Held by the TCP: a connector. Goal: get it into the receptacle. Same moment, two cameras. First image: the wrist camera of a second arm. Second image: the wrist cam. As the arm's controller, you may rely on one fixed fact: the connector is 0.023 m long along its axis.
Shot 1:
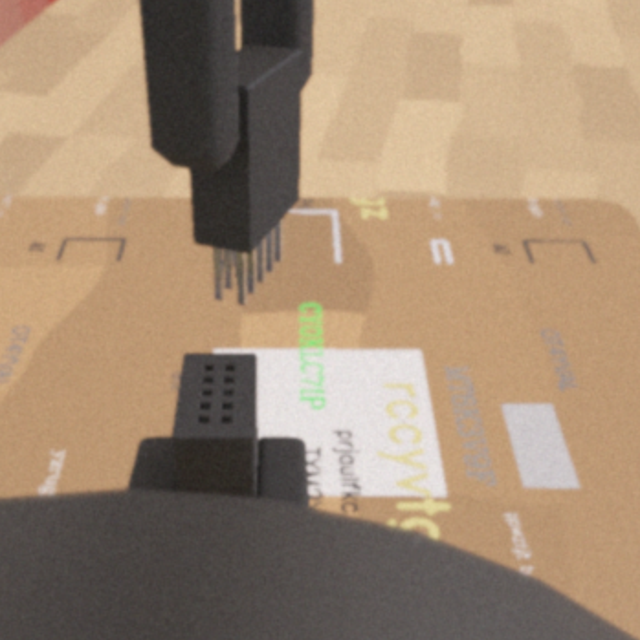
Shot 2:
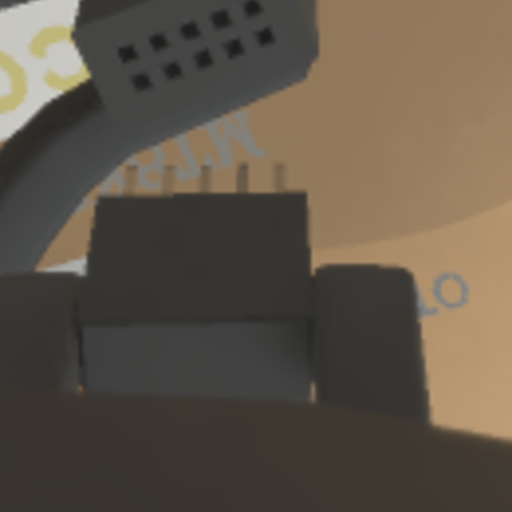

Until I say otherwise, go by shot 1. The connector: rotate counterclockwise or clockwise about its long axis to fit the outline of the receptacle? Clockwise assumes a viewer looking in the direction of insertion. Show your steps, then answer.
Across its leading end, its midline runs from (236, 276) to (264, 281)
Matched to the receptacle, that would run from (234, 278) to (265, 279)
So it's rolled about 21° clockwise
Final answer: counterclockwise

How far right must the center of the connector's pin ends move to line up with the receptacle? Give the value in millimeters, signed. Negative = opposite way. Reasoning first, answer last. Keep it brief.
Leading end at (250, 279), receptacle at (217, 392)
Gap along the axis ≈ 15.3 mm
Pushed straight in, it lands at (252, 393)
Its miss has a component of 35.1 px right
Scale that way ≈ 8.53 px/mm
Offset = 35.1 / 8.53 = 4.1 mm
Final answer: -4.1

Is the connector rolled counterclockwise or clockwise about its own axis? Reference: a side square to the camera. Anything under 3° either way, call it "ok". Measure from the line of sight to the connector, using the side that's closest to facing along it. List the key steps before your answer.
Across its leading end, its midline runs from (236, 276) to (264, 281)
Square to the camera, that would run from (234, 279) to (265, 278)
So it's rolled about 23° clockwise
Final answer: clockwise

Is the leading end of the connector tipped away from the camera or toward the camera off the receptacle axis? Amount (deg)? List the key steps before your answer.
If it were straight, the connector would be seen about 61° from end-on
It's seen about 62° from end-on
Its rear end leans 62 - 61 = 1° away from the camera, so its leading end points toward the camera
Final answer: toward, 1°

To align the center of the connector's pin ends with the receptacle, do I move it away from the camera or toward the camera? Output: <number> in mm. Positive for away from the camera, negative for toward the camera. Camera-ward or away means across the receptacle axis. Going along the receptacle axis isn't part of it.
0.5
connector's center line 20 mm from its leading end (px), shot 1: (247, 91)
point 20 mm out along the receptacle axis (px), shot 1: (209, 238)
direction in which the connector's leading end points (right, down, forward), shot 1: [0.00, 0.82, 0.57]
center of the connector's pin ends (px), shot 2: (206, 186)
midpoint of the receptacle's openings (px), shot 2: (195, 45)
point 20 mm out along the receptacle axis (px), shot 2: (182, 166)
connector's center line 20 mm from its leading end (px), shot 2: (198, 340)
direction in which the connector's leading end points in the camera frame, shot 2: [-0.08, -0.45, 0.89]
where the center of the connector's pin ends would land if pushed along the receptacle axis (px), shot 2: (214, 92)

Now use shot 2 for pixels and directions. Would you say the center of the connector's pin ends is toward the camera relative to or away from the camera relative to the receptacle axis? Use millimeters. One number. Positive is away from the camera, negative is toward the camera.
3.8

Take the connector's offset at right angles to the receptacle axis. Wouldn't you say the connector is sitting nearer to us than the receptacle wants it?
No
